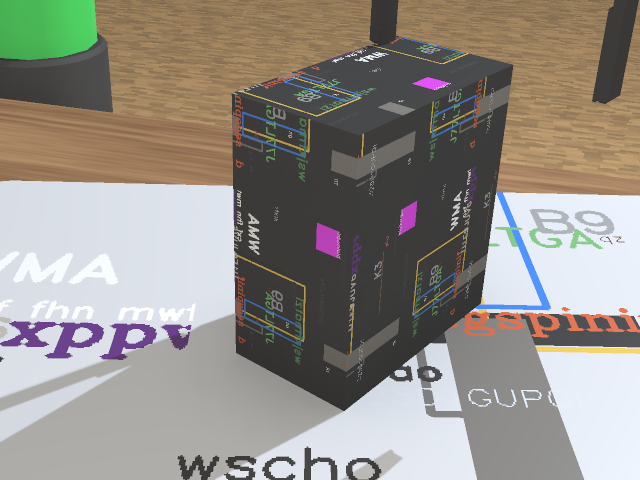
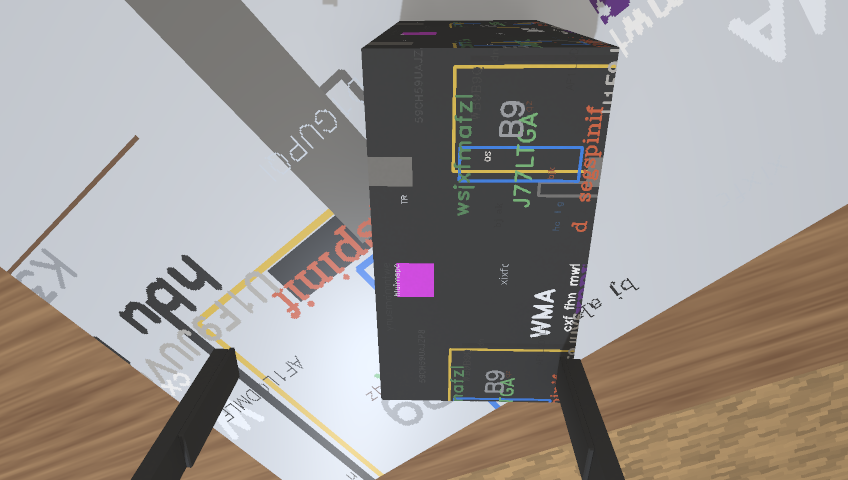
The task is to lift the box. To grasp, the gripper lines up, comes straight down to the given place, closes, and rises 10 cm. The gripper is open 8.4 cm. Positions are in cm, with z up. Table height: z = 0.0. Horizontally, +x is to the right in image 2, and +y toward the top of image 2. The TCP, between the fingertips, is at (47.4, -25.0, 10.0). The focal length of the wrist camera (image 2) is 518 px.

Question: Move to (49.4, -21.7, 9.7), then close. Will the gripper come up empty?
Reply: No.
